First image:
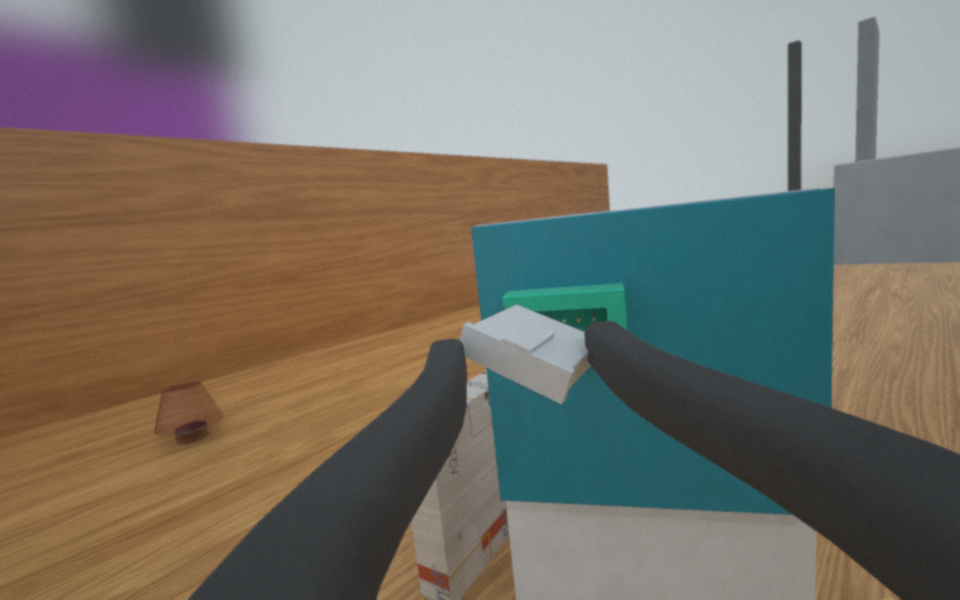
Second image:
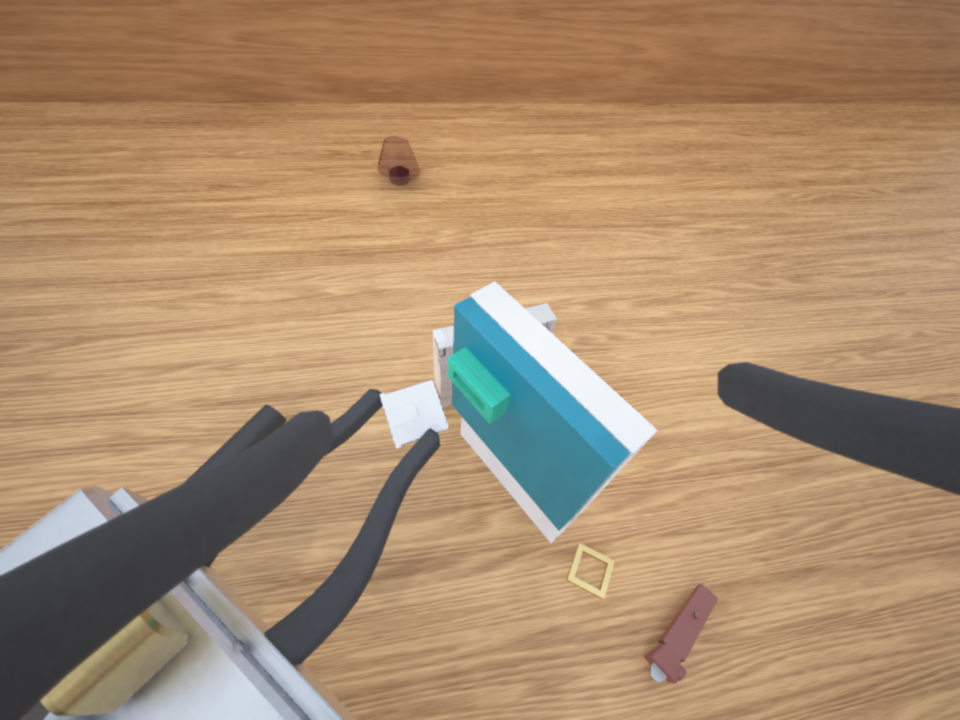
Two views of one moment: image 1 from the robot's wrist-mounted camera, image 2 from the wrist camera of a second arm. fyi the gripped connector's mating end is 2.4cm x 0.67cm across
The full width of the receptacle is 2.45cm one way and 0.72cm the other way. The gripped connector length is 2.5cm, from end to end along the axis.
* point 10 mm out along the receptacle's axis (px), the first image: (561, 330)
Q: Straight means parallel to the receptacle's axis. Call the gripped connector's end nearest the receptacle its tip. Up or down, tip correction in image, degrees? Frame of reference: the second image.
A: Up 15°
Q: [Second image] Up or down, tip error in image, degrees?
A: Down 15°
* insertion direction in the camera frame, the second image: [0.78, -0.48, 0.41]
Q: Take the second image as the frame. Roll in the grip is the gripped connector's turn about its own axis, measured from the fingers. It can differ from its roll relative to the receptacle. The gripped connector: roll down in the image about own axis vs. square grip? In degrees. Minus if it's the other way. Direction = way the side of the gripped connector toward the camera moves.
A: 22
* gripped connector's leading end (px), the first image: (553, 332)
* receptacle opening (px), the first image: (563, 322)
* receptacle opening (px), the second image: (468, 390)
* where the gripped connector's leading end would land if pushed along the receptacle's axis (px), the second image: (466, 387)
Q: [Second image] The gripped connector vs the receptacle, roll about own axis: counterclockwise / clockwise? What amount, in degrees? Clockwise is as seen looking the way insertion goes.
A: 22° clockwise
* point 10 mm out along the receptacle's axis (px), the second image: (451, 401)
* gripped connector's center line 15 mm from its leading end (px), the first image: (529, 349)
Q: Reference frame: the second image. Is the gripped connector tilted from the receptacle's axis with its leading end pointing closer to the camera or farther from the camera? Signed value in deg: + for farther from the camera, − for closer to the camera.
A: -7
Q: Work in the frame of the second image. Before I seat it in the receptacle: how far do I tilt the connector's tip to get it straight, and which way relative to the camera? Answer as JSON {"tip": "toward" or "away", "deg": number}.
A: {"tip": "away", "deg": 7}
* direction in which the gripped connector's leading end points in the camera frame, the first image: [0.50, -0.19, 0.85]
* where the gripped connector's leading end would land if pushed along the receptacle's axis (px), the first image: (558, 319)
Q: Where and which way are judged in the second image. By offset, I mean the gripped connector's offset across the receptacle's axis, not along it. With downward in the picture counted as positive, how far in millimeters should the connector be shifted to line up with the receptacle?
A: +1.8 mm
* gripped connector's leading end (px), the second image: (439, 404)
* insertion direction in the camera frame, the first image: [0.24, -0.17, 0.96]
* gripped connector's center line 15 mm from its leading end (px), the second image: (409, 414)
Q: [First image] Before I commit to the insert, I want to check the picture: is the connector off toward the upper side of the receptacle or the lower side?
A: It's off toward the upper side in the picture.
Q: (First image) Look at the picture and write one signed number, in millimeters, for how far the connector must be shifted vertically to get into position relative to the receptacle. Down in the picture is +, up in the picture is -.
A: +0.7 mm
